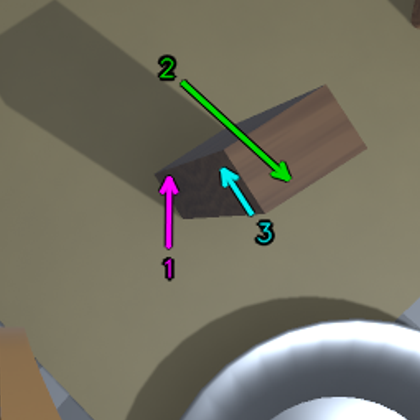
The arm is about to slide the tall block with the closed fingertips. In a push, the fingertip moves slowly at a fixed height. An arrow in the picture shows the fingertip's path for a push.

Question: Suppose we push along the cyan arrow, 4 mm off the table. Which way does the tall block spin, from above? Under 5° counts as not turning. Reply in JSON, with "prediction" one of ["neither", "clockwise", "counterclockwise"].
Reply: {"prediction": "counterclockwise"}
